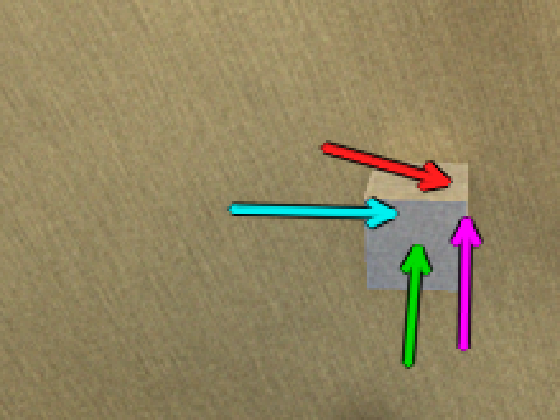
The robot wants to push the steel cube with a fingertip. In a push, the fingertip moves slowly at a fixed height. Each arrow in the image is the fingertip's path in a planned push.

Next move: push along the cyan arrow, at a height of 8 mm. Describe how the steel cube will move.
It slides along with almost no turn.
